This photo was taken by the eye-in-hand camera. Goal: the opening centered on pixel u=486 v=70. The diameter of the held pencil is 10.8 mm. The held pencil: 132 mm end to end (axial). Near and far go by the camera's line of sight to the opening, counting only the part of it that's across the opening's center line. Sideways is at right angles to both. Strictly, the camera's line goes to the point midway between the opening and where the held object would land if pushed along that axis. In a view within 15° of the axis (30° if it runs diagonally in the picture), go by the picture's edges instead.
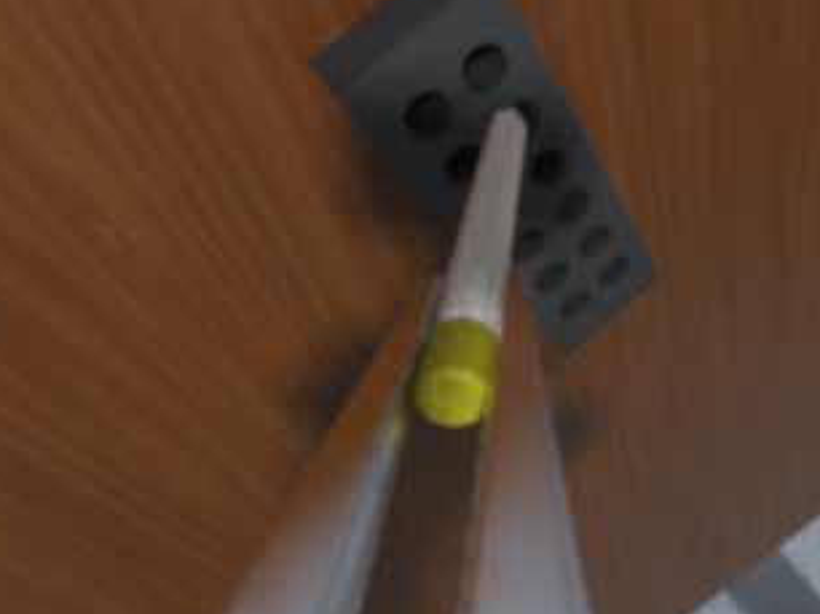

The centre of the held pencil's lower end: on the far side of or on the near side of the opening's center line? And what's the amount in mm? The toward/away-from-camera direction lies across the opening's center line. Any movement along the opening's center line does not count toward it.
Far side, 7.7 mm
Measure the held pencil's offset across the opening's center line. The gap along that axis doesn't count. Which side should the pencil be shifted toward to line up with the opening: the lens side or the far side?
the lens side
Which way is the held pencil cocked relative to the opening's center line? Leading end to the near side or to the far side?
Far side
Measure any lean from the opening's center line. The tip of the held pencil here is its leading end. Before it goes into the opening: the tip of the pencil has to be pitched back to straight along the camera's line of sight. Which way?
Toward the lens
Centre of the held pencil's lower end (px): (511, 107)
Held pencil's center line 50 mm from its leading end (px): (499, 169)
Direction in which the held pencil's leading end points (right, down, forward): [0.01, -0.53, 0.85]
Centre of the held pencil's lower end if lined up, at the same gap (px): (502, 82)
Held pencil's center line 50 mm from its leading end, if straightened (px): (598, 173)
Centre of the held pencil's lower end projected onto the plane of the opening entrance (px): (496, 94)
